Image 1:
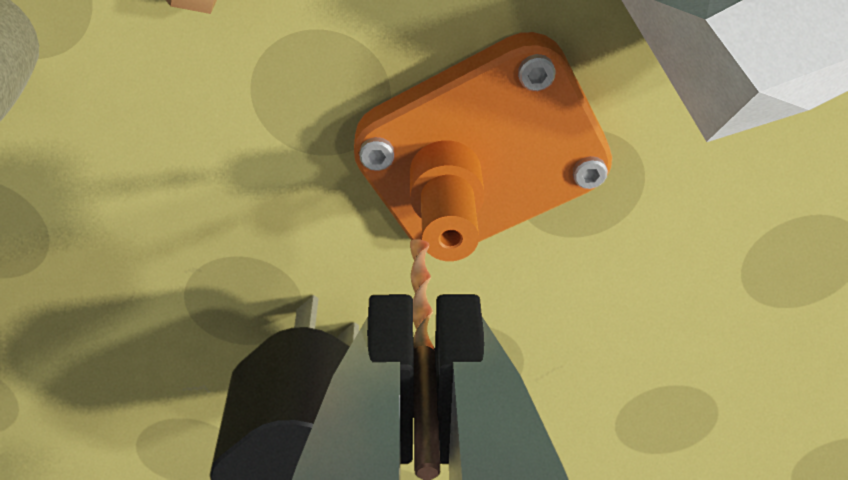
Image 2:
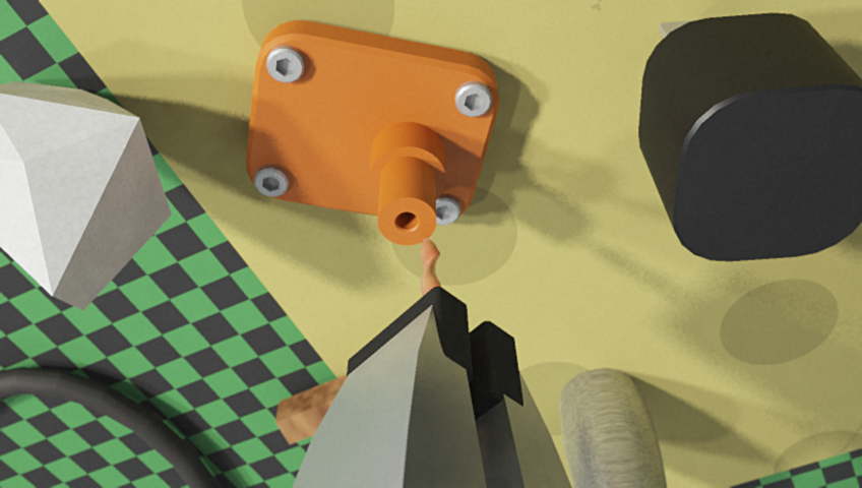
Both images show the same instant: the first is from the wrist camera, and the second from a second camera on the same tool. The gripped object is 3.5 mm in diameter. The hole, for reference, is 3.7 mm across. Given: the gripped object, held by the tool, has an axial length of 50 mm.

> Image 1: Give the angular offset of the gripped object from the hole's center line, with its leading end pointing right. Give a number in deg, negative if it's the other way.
0
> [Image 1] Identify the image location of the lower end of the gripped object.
[419, 243]
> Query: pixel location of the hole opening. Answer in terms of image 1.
[450, 239]
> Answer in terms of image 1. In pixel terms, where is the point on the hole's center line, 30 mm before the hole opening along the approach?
[459, 359]
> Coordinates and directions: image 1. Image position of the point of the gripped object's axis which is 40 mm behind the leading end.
[425, 416]
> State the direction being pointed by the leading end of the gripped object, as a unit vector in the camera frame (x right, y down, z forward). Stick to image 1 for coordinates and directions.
[-0.02, -0.60, 0.80]
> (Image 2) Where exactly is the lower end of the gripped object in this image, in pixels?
[430, 244]
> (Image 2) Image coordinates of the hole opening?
[407, 222]
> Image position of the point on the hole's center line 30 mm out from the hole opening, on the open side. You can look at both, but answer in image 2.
[405, 342]
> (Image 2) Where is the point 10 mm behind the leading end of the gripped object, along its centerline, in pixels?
[431, 281]
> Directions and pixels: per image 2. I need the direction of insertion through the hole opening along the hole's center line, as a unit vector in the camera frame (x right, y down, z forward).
[-0.02, -0.60, 0.80]
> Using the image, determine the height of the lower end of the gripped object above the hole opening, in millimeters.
1.4 mm
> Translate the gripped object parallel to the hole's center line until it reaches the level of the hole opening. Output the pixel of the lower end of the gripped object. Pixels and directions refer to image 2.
[430, 239]
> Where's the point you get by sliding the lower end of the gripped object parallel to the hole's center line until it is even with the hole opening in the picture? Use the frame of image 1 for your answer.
[419, 238]
